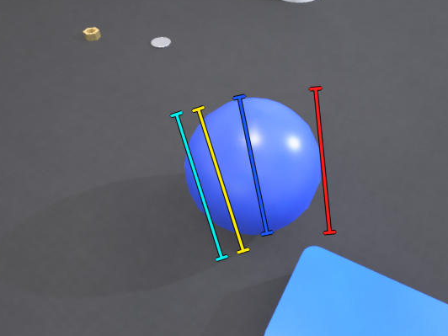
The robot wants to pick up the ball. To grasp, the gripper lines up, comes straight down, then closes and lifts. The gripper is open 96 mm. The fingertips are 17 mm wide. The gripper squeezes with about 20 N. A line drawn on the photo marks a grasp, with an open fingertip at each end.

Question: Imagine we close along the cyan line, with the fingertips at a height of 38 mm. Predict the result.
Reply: It slips out as the fingers close.
